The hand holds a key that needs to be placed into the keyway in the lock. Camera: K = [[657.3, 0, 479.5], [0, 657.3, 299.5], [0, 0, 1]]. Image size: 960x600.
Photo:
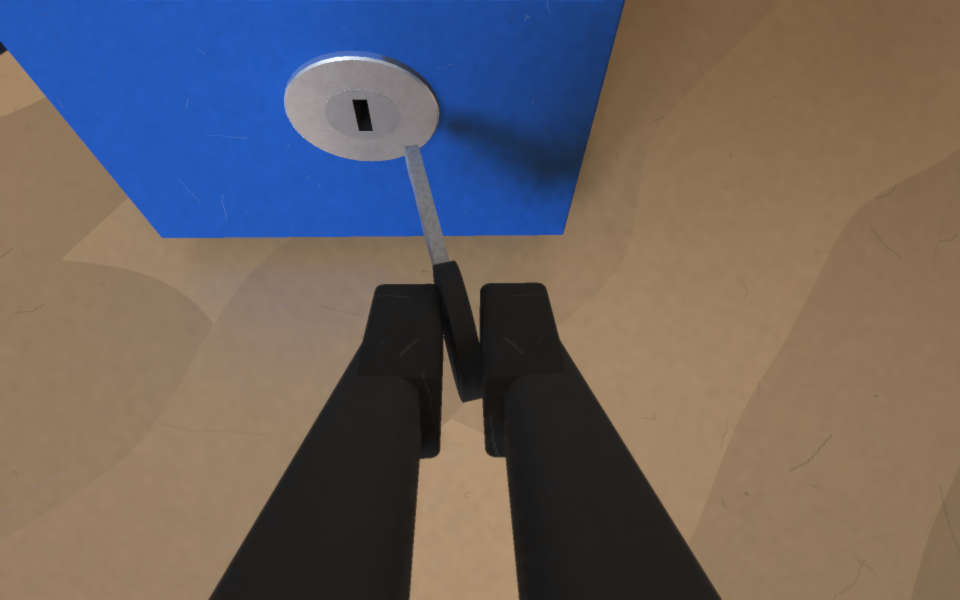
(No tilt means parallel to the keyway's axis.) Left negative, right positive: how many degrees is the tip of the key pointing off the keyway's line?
-12°
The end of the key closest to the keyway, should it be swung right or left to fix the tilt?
It should be swung right.
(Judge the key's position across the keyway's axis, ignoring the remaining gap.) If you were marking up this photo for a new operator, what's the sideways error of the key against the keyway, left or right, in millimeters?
Right, 9.4 mm
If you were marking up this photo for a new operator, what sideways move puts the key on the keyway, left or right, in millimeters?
Left, 9.4 mm
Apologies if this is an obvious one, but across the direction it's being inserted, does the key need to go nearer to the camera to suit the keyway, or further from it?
further
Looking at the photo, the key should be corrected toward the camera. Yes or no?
No
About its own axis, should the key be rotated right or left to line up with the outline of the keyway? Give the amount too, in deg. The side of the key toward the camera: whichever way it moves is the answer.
0°
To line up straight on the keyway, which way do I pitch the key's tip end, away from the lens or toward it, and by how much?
Toward the lens, 6°
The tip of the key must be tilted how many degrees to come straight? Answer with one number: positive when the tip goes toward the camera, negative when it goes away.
+6°
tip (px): [410, 150]
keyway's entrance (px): [362, 115]
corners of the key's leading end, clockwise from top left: [403, 146], [416, 144], [417, 154], [404, 156]
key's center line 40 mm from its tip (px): [459, 336]
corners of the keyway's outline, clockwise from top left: [352, 99], [367, 99], [373, 130], [359, 130]
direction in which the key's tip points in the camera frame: [-0.24, -0.85, 0.46]
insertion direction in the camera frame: [-0.02, -0.91, 0.42]
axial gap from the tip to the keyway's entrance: 10.6 mm
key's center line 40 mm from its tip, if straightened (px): [404, 349]
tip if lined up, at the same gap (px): [359, 159]
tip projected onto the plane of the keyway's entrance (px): [411, 106]
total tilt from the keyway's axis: 13°
